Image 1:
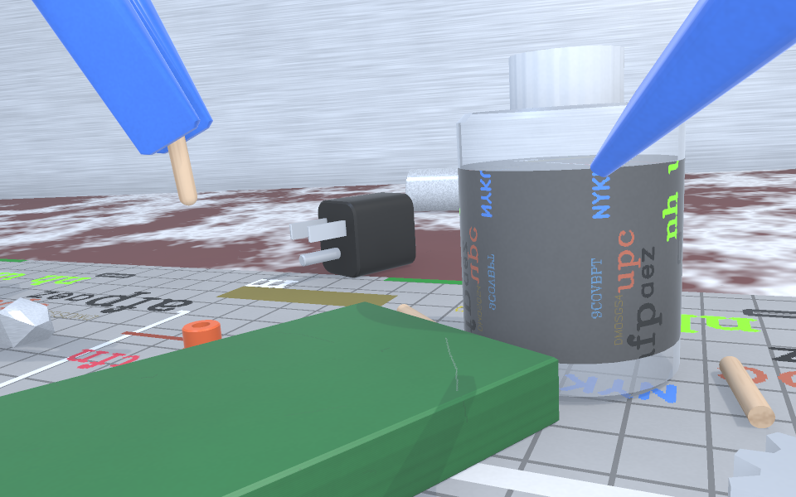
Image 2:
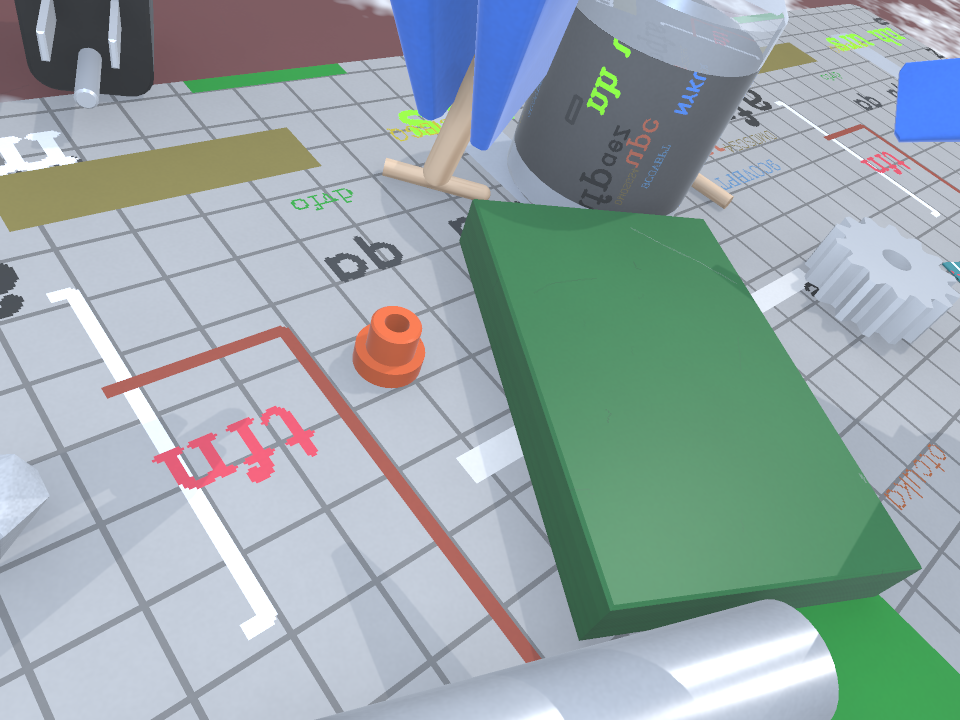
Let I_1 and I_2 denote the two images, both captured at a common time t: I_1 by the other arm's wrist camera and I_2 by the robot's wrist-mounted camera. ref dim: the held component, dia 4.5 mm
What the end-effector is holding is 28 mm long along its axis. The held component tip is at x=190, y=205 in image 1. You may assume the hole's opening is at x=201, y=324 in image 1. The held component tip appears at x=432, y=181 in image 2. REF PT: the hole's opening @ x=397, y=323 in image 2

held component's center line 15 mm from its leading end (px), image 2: x=469, y=105
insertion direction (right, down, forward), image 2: [-0.27, 0.64, 0.72]
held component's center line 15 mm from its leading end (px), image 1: x=177, y=146

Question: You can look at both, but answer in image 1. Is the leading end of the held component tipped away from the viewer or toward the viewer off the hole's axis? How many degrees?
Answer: away, 8 deg

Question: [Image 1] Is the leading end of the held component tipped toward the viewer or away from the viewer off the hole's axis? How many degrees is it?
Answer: away, 8 deg

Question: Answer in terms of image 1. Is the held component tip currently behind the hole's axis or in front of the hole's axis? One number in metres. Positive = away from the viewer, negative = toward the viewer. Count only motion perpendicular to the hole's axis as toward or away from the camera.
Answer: 0.0004
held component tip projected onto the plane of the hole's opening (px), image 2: x=395, y=319

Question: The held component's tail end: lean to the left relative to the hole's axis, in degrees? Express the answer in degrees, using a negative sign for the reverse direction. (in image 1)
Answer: 5

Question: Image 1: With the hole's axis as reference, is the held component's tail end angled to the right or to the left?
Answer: left
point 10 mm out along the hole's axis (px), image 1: x=196, y=288
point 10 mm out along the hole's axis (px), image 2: x=407, y=284
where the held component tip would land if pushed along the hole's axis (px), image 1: x=204, y=323

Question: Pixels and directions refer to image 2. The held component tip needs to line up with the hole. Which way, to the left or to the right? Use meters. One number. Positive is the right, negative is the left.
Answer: 0.0004
